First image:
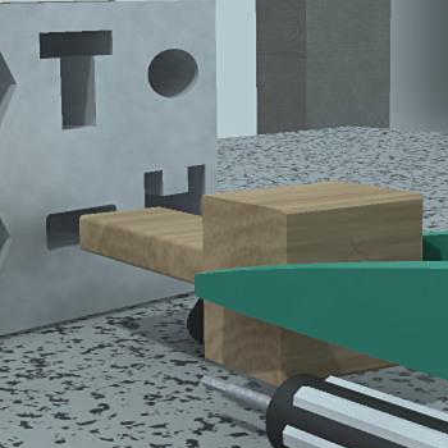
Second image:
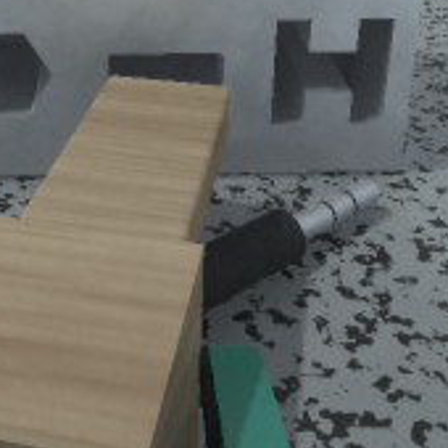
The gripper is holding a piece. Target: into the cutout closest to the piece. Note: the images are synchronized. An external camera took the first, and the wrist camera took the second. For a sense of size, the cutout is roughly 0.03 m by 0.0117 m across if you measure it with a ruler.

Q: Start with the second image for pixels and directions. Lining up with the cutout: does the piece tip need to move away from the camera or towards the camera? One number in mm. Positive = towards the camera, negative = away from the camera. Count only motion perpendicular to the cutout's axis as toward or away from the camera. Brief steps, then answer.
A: The second image: tip at [169, 102], cutout at [165, 74]
The first image: tip at [121, 228], cutout at [82, 227]
Let g be the gap along the axis, d the offset away from the second image's camera, and s the offset to the right in the second image
s ≈ 0.2 mm
In the second image it looks 6.4 mm out along the axis: 0.42 g + 0.91 d = 6.4
In the first image it looks 12.0 mm out along the axis: 0.67 g + 0.25 d + 0.7 s = 12.0
Solving: g = 18.2 mm, d = -1.4 mm
=> -1.4

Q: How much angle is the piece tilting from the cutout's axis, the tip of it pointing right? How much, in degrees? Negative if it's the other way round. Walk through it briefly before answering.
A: Tip at [169, 102]
50 mm back along its center line: [112, 227]
If it were straight, that would be at [182, 232]
The difference has a component of 69.5 px left
At about 5.68 px/mm, that's 69.5 / 5.68 = 12.2 mm
Its back end leans asin(12.2 / 50) = 14° that way, so its tip points right
=> 14

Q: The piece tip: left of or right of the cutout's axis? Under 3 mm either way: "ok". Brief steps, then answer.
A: Tip at [169, 102], cutout at [165, 74]
Gap along the axis ≈ 18.3 mm
Pushed straight in, it lands at [165, 69]
Its miss has a component of 0.6 px right
Scale that way ≈ 3.93 px/mm
Offset = 0.6 / 3.93 = 0.2 mm
=> ok
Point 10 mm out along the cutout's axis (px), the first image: [103, 230]
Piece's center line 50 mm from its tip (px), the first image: [210, 251]
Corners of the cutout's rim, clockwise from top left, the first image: [45, 214], [116, 203], [117, 239], [47, 251]
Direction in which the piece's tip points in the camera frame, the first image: [-0.45, -0.13, 0.88]
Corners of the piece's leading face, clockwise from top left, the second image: [108, 75], [232, 87], [230, 129], [109, 116]
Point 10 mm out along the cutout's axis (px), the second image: [167, 92]
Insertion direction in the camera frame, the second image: [-0.01, -0.38, 0.93]
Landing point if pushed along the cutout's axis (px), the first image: [82, 222]
